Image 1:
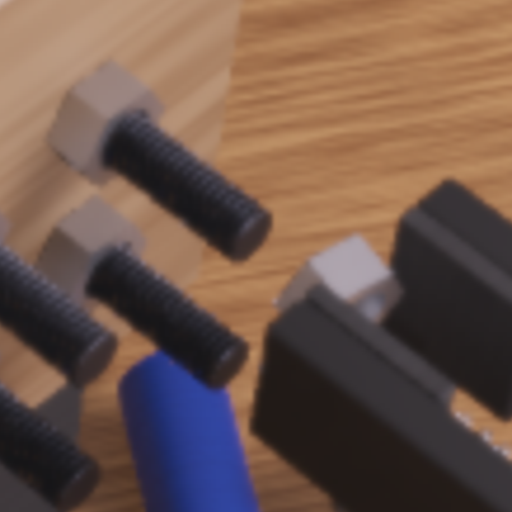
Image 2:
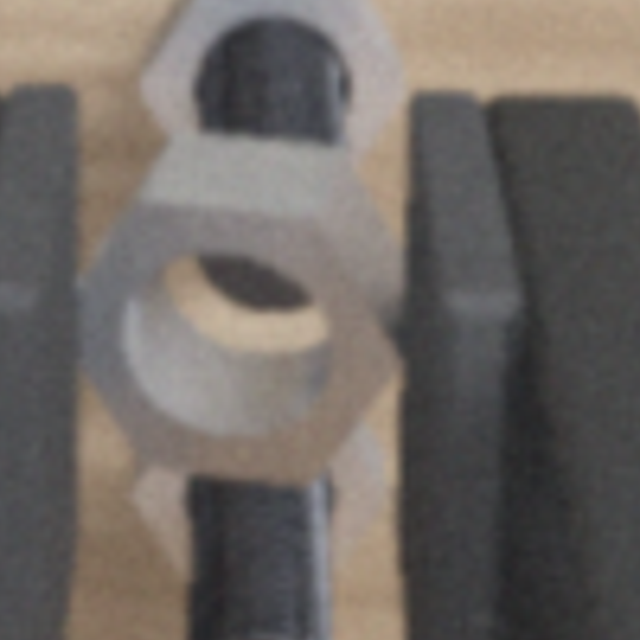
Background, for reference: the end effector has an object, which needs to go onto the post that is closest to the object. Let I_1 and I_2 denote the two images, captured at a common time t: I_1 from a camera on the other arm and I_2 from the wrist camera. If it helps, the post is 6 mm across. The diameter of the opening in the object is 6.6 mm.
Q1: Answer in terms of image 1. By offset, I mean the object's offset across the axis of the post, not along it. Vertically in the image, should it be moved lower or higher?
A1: Lower

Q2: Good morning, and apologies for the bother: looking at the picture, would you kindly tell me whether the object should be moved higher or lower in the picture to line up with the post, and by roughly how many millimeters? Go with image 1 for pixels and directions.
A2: Lower, by 1 mm

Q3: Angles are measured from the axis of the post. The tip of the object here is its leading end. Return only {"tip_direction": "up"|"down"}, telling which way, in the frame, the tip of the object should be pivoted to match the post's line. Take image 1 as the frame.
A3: {"tip_direction": "down"}

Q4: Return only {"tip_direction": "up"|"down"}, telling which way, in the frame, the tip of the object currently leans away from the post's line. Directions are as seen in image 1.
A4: {"tip_direction": "up"}

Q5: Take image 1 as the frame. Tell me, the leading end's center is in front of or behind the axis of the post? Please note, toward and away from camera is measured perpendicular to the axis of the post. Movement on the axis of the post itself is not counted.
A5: In front

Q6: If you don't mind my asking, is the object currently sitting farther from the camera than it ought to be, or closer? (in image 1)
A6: closer
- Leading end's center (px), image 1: (321, 275)
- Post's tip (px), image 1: (253, 238)
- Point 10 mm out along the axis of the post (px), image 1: (336, 303)
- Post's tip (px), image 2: (274, 243)
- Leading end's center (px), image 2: (258, 266)
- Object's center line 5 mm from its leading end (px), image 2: (227, 344)
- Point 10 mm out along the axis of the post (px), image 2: (275, 366)
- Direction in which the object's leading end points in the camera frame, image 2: [0.19, -0.36, 0.91]
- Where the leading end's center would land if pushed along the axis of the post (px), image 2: (258, 171)
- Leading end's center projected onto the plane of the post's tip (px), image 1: (251, 222)
